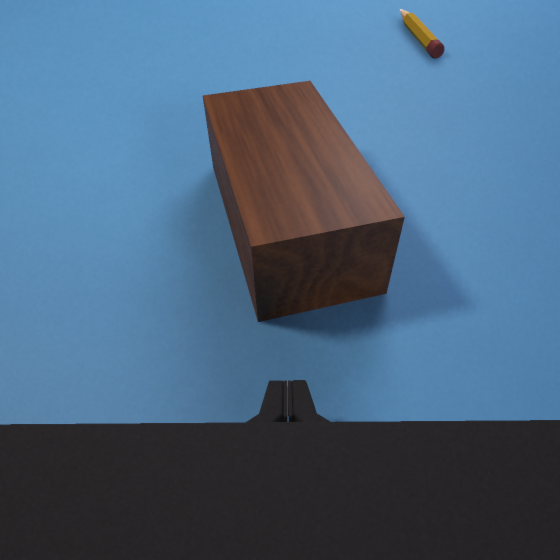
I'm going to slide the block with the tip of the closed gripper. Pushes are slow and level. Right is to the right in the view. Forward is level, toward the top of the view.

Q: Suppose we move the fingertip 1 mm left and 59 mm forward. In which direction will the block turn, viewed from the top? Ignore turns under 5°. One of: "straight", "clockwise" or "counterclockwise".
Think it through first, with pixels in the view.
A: The push goes from (287, 400) to (284, 263).
In the view, it goes mostly up.
The center of mass is at (287, 186). Projected to the push's height, it's at (287, 200).
The push's line passes through the center of mass.
Pushing up, through the center of mass, slides it with almost no turn.
Answer: straight
